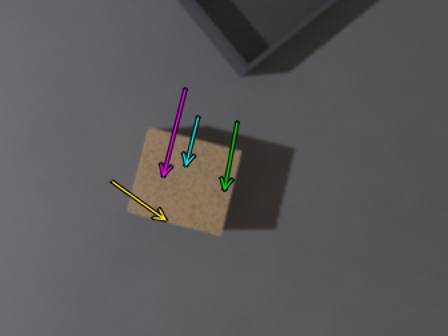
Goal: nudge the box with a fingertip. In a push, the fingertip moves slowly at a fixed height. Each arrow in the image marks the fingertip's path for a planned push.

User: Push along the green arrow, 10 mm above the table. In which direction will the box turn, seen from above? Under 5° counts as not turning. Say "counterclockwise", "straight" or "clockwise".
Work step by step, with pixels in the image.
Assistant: The push goes from (237, 122) to (224, 189).
In the image, it goes mostly down.
The center of mass is at (182, 180).
The push's line passes right of the center of mass.
Pushing down, right of the center of mass, turns it clockwise.
Answer: clockwise
